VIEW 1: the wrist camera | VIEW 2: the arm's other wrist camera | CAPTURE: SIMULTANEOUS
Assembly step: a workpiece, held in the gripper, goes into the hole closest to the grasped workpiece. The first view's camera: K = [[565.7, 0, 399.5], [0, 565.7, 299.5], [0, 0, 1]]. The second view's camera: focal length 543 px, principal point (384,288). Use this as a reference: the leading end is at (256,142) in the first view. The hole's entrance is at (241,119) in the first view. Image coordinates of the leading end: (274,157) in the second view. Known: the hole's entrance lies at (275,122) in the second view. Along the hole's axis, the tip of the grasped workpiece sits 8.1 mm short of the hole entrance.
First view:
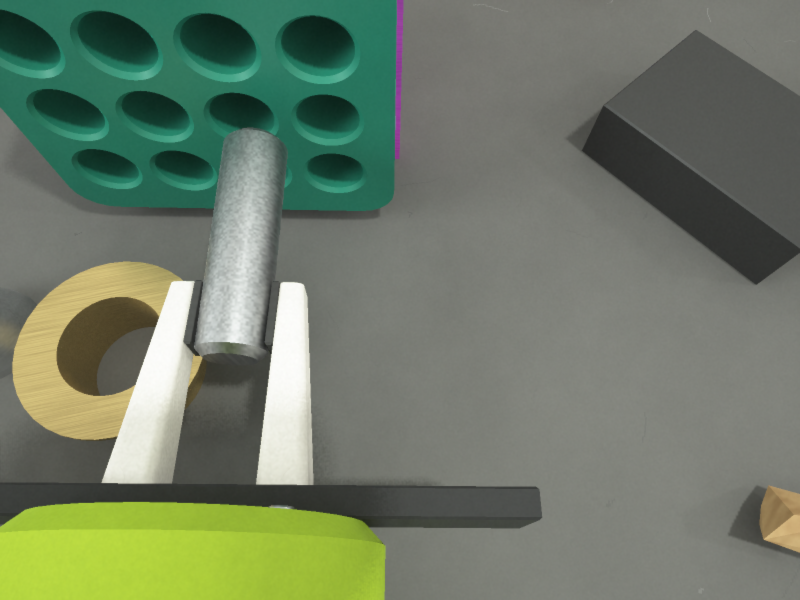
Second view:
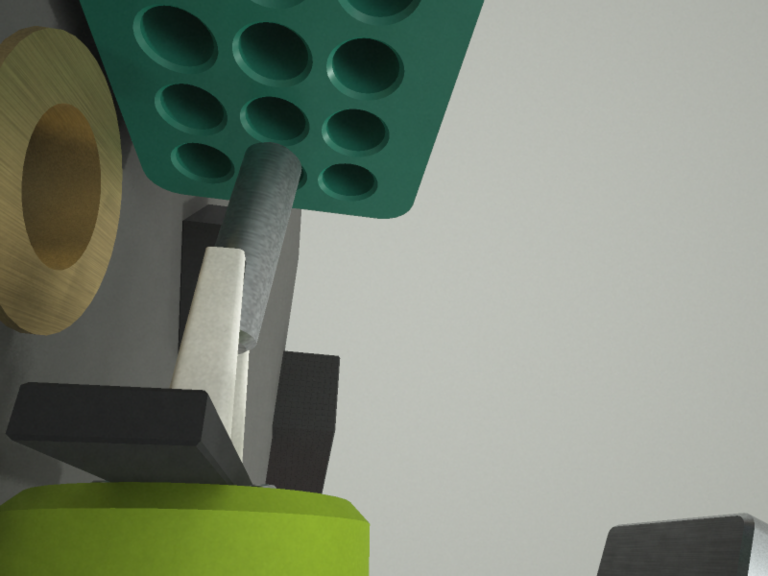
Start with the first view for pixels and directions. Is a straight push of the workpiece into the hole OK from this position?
Not yet. Swing the workpiece's tail end 5° toward the camera, pivoting on its leading end. Shift the workpiece 0.46 cm left and 0.25 cm away from the camera. Then guide it straight in.
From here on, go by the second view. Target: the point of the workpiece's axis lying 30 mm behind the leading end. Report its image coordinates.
(249,245)
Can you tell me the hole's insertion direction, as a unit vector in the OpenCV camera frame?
[0.04, -0.89, 0.45]
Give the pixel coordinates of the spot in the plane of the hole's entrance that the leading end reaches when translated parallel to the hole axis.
(278,135)
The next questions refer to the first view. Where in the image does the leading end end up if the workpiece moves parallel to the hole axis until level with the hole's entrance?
(260,117)
